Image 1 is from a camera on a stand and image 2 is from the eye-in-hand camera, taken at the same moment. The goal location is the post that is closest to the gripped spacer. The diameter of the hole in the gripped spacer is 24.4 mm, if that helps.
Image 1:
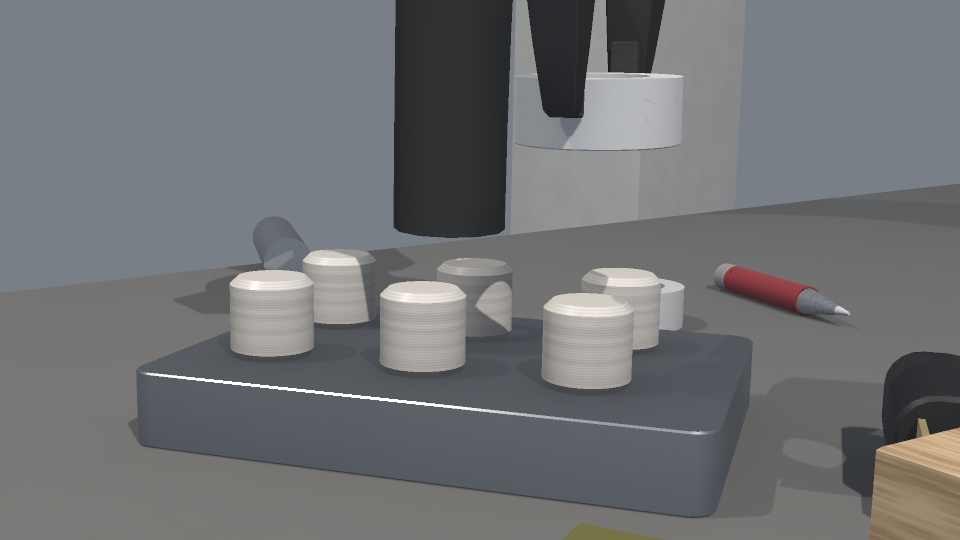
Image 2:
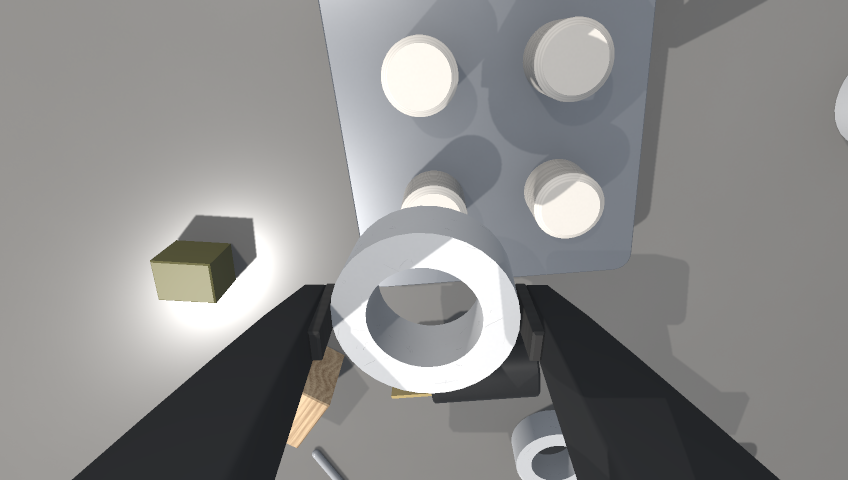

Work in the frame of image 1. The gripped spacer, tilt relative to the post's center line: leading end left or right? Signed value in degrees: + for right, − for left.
1

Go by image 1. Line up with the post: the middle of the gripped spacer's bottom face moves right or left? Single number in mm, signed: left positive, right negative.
1

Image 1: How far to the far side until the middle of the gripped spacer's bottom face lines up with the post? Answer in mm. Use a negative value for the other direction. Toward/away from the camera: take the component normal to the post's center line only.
1

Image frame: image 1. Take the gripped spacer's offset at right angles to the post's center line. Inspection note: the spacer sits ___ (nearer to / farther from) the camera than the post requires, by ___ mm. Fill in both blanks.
Nearer to, 1 mm

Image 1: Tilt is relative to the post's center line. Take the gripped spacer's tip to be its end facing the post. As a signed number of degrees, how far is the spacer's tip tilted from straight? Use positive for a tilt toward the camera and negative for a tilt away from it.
-3°
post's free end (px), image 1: (588, 299)
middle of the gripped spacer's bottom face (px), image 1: (596, 142)
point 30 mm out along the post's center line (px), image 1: (593, 175)
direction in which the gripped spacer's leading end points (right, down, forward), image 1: [0.00, 0.98, 0.21]
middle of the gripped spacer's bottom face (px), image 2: (428, 282)
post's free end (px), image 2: (433, 220)
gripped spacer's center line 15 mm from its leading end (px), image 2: (424, 318)
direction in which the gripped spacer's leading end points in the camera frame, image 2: [0.08, -0.41, 0.91]
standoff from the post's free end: 38 mm
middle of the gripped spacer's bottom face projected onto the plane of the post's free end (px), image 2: (430, 222)
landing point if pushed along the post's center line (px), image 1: (590, 300)
